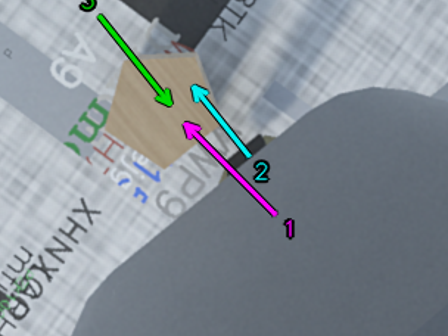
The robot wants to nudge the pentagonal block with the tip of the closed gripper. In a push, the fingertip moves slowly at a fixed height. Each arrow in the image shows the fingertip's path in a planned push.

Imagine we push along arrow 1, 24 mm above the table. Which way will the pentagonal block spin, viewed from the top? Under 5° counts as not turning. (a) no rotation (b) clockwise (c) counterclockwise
a
